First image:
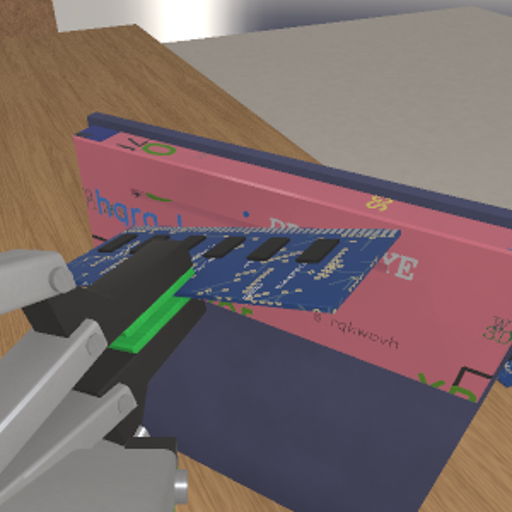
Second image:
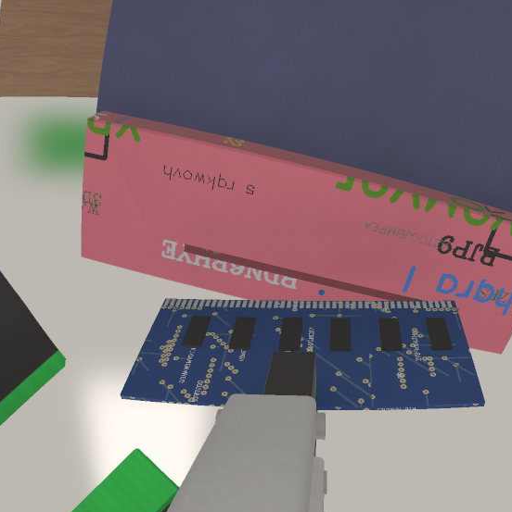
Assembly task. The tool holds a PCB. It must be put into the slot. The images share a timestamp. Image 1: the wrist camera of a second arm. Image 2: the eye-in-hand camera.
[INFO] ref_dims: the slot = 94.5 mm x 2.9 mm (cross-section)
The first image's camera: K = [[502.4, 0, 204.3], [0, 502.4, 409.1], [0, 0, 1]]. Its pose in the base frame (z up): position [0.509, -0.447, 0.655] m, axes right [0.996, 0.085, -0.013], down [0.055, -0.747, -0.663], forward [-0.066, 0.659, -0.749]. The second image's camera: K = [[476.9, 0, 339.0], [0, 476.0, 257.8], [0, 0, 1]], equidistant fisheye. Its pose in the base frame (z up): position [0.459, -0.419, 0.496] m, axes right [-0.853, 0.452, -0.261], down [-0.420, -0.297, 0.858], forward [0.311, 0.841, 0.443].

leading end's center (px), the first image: (245, 229)
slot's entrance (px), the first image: (245, 226)
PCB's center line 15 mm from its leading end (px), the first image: (219, 248)
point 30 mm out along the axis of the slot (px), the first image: (194, 271)
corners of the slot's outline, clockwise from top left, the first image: (133, 188), (384, 263), (382, 272), (134, 196)
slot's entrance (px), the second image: (324, 281)
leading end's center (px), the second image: (306, 302)
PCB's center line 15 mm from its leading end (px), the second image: (303, 333)
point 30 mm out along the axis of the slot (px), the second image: (321, 336)
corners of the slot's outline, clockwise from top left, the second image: (188, 244), (456, 307), (453, 314), (187, 252)
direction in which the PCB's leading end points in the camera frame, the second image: [0.01, -0.52, 0.85]
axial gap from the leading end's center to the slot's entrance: 8.4 mm
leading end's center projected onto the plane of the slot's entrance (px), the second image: (308, 288)
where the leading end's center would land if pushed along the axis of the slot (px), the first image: (258, 218)

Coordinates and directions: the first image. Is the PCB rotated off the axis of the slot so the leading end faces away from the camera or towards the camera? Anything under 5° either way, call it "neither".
neither

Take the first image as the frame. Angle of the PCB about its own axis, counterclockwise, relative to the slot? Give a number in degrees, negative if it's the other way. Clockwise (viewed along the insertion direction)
15

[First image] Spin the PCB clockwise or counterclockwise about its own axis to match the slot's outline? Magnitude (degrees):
15° clockwise

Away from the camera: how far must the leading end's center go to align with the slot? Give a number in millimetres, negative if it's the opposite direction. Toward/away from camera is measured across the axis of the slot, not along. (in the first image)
6.0

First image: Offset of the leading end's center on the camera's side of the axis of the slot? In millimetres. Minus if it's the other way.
6.0
